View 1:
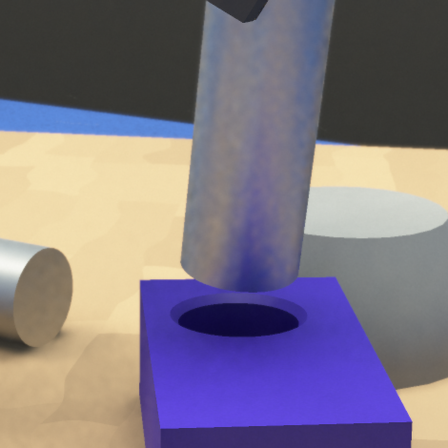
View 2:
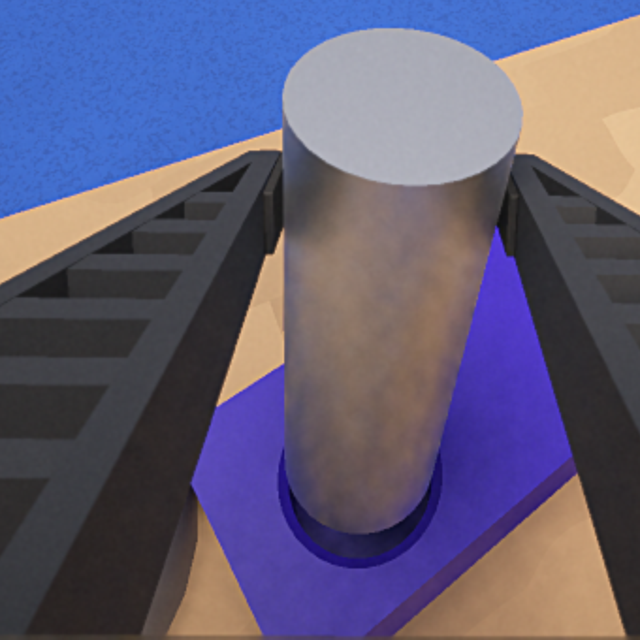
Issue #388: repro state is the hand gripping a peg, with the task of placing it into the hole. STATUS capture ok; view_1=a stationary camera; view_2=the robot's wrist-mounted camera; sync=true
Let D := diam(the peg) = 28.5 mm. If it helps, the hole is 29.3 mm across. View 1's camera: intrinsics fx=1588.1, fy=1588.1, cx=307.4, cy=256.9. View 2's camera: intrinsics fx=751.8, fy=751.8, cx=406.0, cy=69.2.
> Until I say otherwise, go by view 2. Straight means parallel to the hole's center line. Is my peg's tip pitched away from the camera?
No.
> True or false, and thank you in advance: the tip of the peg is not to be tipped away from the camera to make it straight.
False
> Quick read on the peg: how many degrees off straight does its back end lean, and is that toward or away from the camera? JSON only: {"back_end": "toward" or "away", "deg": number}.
{"back_end": "away", "deg": 8}
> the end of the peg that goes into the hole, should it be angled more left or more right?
right
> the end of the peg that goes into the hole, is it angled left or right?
left
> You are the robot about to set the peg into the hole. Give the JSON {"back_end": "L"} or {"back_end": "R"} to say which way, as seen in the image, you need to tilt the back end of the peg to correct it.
{"back_end": "L"}
